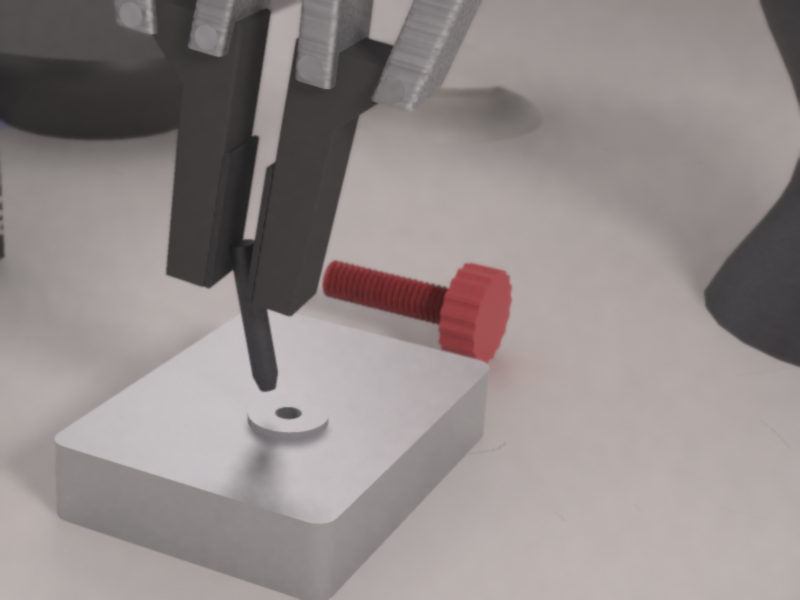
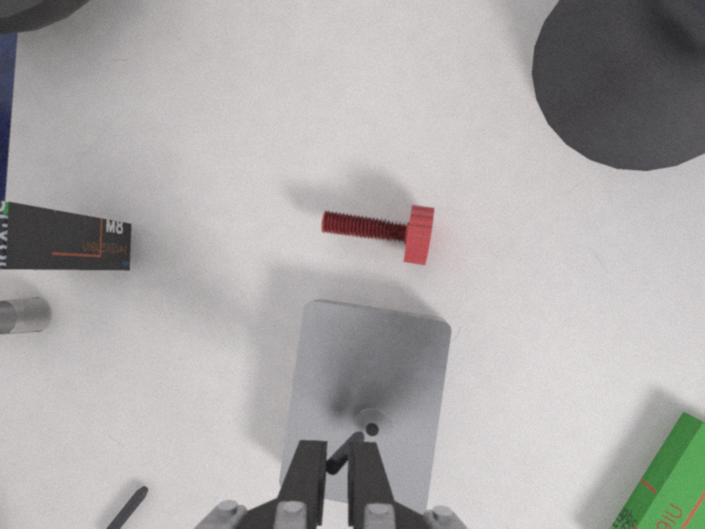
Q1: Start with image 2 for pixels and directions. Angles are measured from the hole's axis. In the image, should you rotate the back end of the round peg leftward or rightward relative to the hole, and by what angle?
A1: Rightward, 12.0°
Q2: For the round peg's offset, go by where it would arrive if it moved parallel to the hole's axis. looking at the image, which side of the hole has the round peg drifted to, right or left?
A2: left
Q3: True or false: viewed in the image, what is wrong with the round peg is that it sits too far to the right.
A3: False
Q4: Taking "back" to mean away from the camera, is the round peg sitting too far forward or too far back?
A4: too far back
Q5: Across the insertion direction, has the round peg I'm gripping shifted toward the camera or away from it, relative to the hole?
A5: It has shifted away from the camera.
